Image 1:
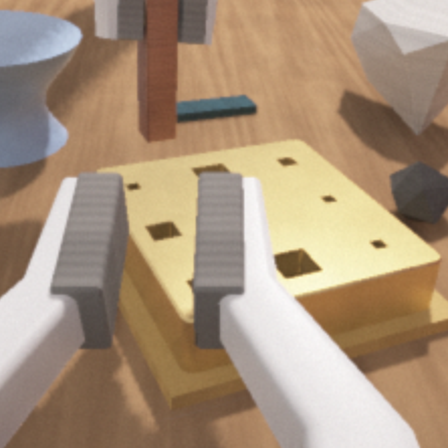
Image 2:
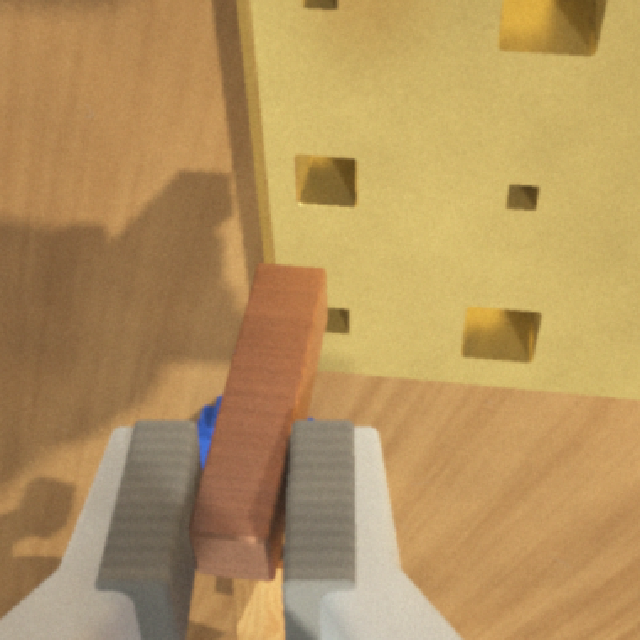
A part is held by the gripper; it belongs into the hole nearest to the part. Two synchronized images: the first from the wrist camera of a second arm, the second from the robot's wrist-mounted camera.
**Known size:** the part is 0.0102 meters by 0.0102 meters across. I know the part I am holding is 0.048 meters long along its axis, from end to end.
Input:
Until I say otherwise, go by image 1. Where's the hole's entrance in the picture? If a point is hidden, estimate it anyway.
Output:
(163, 230)
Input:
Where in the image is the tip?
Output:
(157, 135)
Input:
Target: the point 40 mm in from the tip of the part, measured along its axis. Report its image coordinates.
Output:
(157, 15)
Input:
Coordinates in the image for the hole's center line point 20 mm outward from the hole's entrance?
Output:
(163, 180)
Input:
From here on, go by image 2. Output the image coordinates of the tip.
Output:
(293, 288)
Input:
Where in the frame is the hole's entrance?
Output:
(326, 182)
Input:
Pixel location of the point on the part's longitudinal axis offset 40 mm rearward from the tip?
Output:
(242, 509)
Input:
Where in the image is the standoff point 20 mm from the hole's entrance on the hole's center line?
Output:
(308, 261)
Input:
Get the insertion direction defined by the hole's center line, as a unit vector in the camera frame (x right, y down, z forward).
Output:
[0.14, -0.82, 0.56]
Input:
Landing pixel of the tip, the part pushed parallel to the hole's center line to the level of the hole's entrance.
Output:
(326, 148)
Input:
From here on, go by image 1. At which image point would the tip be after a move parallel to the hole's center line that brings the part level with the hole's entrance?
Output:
(157, 220)
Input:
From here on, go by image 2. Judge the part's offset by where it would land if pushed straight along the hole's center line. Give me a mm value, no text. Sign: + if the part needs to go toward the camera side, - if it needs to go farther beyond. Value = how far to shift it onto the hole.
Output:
-7
